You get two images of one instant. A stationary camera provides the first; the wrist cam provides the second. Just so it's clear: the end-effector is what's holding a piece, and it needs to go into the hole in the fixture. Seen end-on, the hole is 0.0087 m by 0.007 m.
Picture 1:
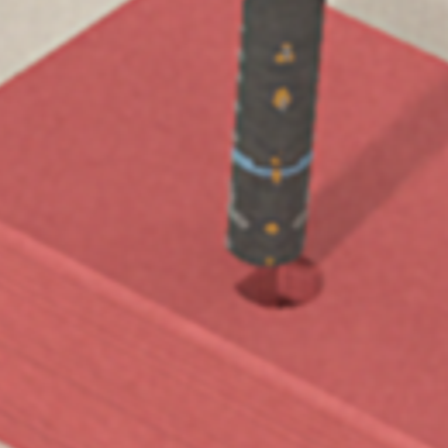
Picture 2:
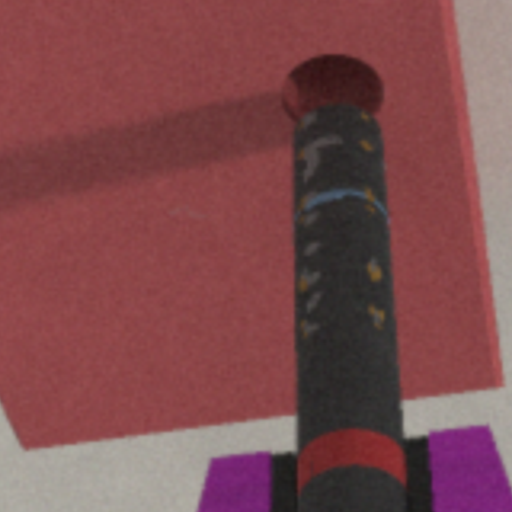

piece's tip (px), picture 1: (264, 241)
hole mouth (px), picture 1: (278, 280)
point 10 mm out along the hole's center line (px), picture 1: (280, 194)
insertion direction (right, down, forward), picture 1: [-0.05, 0.75, 0.66]
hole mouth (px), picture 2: (332, 95)
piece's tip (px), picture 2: (337, 140)
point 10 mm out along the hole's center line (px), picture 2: (336, 176)
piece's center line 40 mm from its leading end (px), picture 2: (353, 508)
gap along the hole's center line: 3.7 mm
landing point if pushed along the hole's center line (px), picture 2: (336, 111)
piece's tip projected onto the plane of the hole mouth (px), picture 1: (264, 272)
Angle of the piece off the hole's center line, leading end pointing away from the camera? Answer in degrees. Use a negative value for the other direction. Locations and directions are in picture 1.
2
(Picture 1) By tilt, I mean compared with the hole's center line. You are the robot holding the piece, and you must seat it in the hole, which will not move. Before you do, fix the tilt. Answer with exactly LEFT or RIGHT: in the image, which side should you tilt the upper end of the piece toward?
LEFT
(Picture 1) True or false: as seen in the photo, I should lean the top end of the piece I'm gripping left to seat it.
True
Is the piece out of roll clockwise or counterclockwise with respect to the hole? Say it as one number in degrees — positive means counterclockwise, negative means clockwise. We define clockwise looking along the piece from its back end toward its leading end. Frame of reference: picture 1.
-1
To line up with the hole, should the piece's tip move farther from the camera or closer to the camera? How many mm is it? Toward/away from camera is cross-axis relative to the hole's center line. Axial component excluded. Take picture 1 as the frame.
closer, 1.1 mm
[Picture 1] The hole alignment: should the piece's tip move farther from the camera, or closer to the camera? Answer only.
closer
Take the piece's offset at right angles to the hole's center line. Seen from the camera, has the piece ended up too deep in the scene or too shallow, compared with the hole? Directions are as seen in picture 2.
Too deep
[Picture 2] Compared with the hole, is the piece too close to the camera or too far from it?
Too far
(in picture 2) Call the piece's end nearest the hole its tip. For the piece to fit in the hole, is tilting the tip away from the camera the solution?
No
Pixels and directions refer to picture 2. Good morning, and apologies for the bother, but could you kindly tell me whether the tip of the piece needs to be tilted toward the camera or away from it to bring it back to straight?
Toward
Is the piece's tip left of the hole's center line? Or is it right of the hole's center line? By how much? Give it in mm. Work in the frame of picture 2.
right, 0.2 mm
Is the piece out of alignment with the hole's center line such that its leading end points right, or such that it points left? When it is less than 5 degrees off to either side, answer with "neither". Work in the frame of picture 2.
neither
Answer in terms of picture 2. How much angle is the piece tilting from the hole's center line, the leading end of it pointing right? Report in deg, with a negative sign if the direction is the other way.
0
